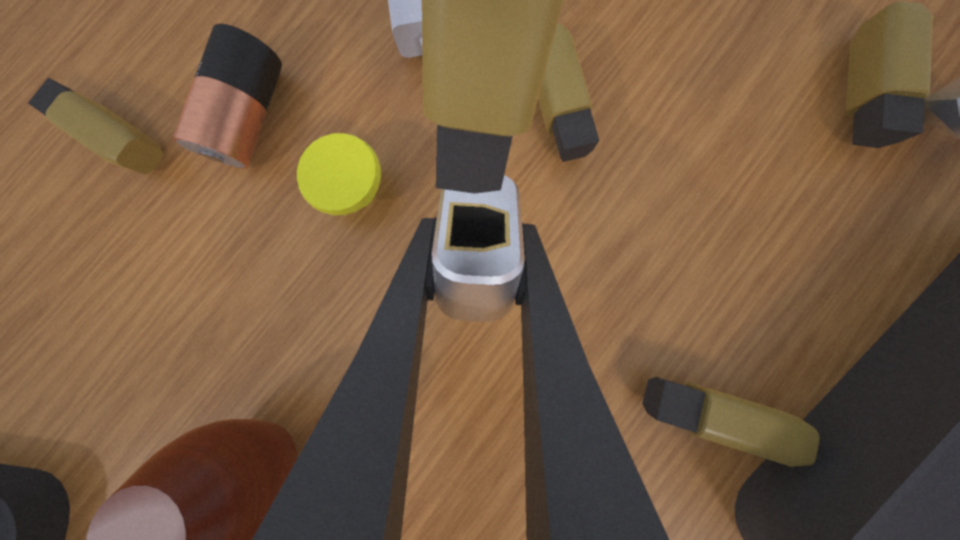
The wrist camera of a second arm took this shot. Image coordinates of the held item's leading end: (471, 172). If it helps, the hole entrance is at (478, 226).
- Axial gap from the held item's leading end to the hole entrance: 16.5 mm
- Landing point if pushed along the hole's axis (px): (468, 226)
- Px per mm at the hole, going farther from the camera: 2.9
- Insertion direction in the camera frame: [-0.05, 0.61, 0.79]
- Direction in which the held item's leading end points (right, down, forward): [-0.11, 0.60, 0.79]
